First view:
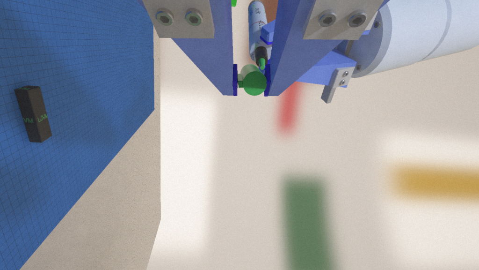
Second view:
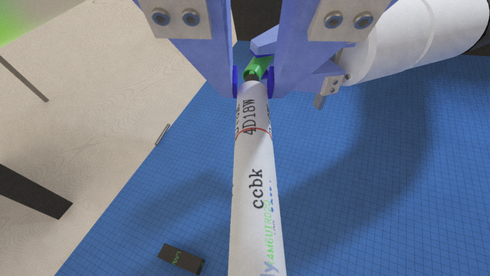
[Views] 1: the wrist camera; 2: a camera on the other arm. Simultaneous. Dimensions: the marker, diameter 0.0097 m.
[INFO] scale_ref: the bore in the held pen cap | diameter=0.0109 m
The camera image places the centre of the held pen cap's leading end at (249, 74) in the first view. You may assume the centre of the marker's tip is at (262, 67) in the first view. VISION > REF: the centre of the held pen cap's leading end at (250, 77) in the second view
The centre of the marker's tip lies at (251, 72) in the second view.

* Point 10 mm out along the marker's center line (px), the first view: (263, 75)
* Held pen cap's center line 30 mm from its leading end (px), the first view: (254, 83)
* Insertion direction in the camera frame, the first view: [0.02, -0.72, 0.69]
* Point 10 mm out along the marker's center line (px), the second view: (251, 64)
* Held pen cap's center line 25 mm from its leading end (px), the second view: (262, 59)
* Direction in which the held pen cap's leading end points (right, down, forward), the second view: [-0.37, 0.72, -0.59]
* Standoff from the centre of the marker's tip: 7.8 mm
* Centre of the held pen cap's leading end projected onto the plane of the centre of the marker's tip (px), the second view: (250, 83)
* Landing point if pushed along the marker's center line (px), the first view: (249, 68)
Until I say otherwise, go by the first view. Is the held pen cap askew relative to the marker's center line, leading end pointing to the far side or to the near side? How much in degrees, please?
Far side, 21°
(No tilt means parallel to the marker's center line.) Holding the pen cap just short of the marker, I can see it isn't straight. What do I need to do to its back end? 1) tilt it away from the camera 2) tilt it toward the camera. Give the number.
1
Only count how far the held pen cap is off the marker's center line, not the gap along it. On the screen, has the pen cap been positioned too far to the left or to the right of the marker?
It has been positioned too far to the left.
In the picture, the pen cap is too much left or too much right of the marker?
Too much left
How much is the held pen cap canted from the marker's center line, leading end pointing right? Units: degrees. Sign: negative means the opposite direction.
-6
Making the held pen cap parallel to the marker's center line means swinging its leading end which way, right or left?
Right
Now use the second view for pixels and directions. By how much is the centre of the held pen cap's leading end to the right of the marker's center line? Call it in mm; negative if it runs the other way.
-0.8
